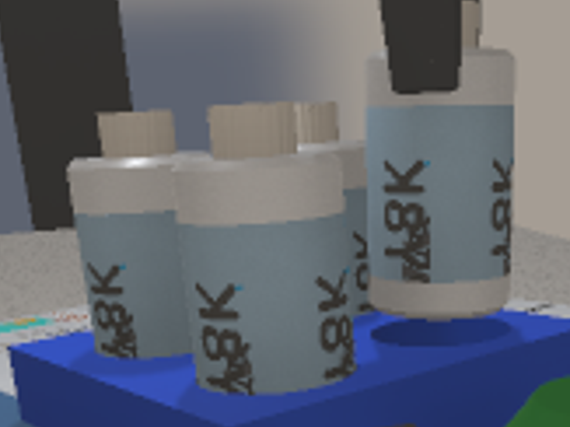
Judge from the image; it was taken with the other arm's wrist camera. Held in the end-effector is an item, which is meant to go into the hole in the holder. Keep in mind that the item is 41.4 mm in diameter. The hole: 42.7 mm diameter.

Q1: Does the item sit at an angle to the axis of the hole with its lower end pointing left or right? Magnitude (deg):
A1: 3° left
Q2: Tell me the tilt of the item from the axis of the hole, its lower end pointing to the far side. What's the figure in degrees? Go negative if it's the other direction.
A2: 0
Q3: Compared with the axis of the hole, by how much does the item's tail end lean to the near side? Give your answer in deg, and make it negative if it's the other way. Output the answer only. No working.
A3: 0
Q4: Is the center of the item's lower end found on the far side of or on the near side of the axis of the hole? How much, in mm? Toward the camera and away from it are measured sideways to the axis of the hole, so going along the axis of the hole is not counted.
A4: Hard to tell from this view: somewhere between 4 mm to the near side and 17 mm to the far side. A closer look or another angle would help.
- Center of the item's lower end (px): (439, 306)
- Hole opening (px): (440, 330)
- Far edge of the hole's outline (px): (440, 315)
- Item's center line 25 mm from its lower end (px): (439, 220)
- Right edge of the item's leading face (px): (502, 306)
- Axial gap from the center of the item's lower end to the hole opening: 7 mm
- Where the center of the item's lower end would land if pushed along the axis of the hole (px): (440, 331)
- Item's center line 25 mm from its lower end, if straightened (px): (435, 220)
